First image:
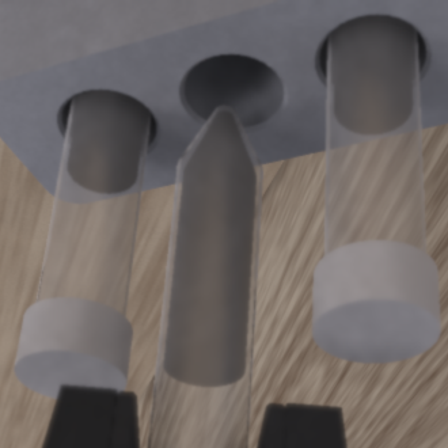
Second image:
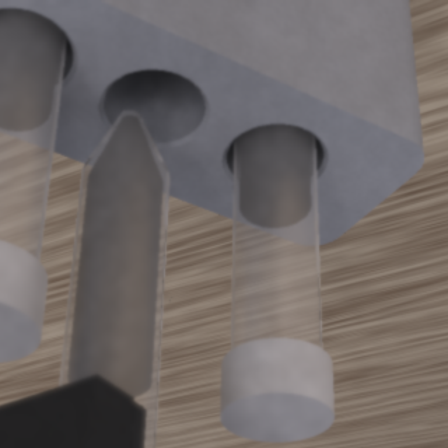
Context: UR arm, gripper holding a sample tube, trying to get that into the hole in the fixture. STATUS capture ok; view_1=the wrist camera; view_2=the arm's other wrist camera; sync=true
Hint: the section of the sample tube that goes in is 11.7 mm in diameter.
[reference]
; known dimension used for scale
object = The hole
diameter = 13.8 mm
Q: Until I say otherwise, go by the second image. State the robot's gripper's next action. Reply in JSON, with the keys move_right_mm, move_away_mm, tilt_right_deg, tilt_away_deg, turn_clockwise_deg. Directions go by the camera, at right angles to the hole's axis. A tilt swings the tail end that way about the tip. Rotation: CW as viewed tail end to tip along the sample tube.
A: {"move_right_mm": 3.1, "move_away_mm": -1.3, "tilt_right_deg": 0, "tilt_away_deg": 0, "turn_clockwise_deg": 0}
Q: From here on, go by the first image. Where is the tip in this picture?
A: [225, 112]
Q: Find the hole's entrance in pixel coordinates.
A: [233, 95]
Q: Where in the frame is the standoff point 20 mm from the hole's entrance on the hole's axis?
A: [224, 213]
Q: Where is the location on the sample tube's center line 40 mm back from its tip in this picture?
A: [204, 363]
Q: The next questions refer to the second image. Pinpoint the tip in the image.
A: [130, 117]
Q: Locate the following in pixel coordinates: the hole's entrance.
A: [154, 111]
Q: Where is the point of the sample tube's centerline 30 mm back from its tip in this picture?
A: [115, 303]
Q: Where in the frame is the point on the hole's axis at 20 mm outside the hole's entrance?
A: [146, 231]
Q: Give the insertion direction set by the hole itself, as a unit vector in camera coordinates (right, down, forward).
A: [0.06, -0.89, 0.45]
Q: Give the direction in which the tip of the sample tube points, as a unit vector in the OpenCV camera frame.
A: [0.06, -0.89, 0.45]
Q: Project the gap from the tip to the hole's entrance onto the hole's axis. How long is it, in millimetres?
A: 0.2 mm
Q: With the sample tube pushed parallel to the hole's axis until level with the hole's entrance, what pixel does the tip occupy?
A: [130, 116]
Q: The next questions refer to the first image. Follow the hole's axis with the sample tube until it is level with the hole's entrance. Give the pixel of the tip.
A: [225, 112]
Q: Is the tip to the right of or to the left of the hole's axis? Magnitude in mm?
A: Left, 1.0 mm
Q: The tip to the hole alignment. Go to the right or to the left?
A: Right
